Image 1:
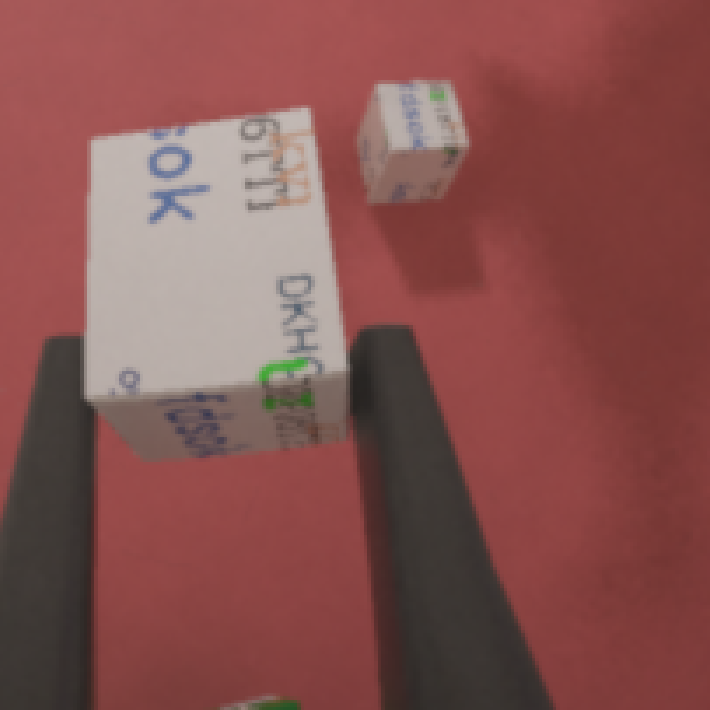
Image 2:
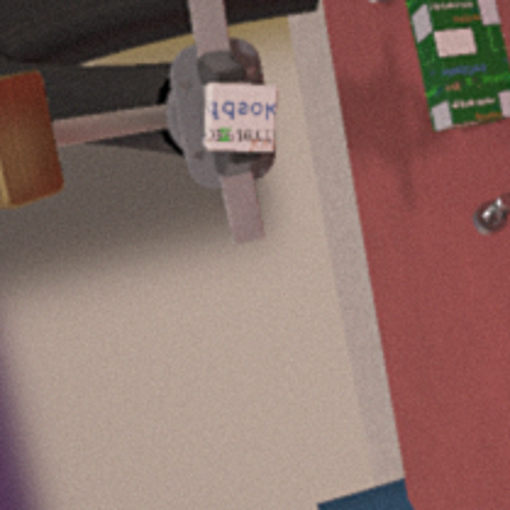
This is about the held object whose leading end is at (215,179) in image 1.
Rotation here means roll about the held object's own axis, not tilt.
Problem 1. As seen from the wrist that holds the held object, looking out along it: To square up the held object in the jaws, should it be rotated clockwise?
Yes

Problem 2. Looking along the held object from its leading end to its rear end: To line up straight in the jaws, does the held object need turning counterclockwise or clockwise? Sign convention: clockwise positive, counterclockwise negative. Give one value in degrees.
-13.0

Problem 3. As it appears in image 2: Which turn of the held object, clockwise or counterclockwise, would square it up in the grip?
Counterclockwise
